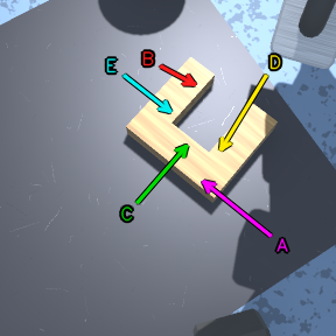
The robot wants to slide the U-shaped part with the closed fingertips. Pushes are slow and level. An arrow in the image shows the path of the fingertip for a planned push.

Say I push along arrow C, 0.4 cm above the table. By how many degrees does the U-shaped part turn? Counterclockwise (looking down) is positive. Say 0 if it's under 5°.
0
